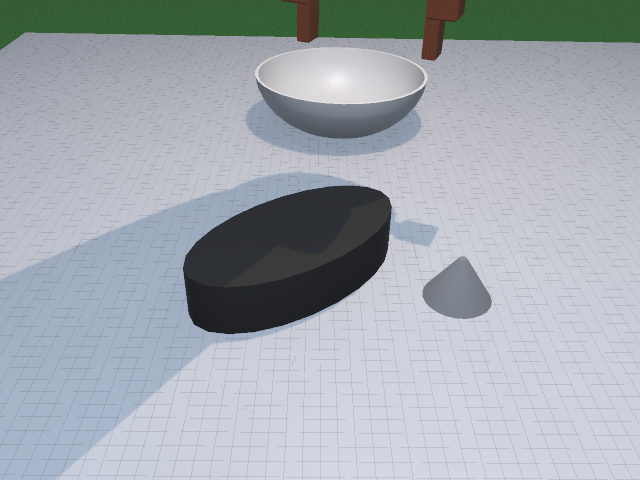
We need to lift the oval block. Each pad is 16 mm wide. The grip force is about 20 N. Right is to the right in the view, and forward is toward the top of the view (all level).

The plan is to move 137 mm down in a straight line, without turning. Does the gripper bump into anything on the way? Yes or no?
Yes
